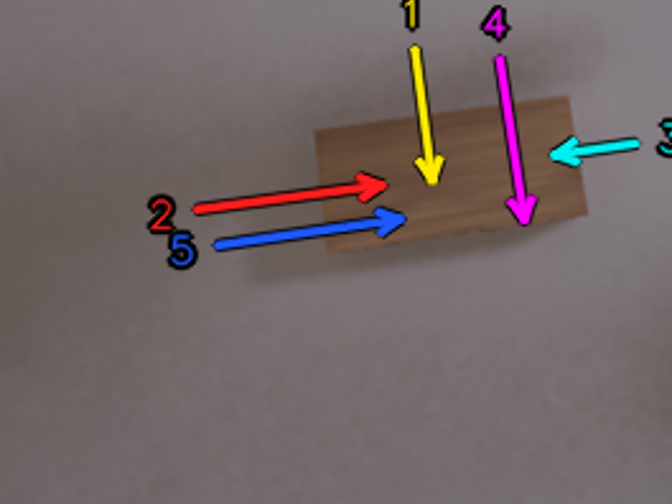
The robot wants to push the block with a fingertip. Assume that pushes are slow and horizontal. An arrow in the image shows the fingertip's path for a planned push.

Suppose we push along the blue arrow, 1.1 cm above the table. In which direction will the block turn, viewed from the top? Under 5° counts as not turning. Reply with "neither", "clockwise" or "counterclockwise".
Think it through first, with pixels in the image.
The push goes from (217, 245) to (399, 219).
In the image, it goes mostly right.
The center of mass is at (450, 175).
The push's line passes below the center of mass.
Pushing right, below the center of mass, turns it counterclockwise.
Answer: counterclockwise
